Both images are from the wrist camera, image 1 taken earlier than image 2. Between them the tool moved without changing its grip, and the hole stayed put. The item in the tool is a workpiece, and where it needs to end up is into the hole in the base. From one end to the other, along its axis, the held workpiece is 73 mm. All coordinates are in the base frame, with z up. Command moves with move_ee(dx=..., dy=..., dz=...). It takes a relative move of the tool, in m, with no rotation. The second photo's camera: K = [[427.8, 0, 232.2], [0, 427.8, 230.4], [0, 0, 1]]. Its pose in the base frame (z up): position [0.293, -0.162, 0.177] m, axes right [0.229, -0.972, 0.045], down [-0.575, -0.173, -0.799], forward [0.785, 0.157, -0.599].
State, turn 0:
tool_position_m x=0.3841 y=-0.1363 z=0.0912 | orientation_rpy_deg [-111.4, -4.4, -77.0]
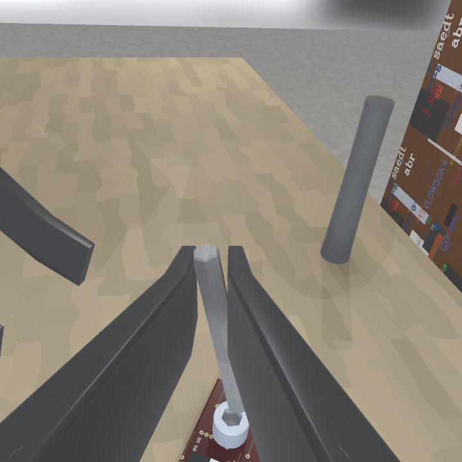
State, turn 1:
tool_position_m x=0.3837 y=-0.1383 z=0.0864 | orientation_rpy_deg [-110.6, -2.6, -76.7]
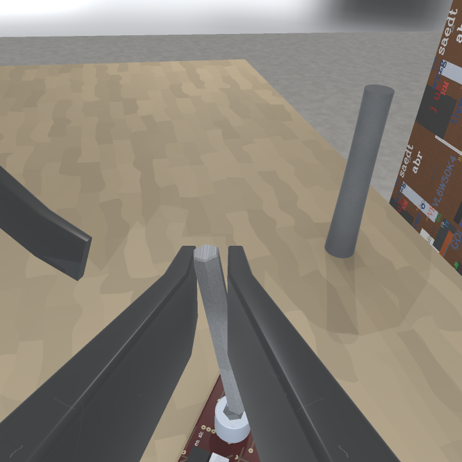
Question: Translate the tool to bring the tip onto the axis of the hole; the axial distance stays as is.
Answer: move_ee(dx=0.0030, dy=0.0022, dz=0.0000)
